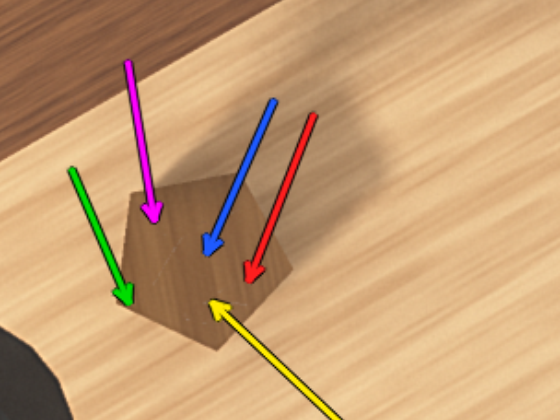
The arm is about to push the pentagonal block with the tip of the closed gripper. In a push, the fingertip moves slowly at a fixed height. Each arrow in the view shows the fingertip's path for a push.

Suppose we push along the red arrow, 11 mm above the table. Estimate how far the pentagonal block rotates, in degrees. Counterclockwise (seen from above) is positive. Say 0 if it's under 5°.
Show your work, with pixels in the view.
The push goes from [313, 115] to [249, 279].
In the view, it goes mostly down.
The center of mass is at [200, 256].
The push's line passes right of the center of mass.
Pushing down, right of the center of mass, turns it clockwise.
Answer: -29
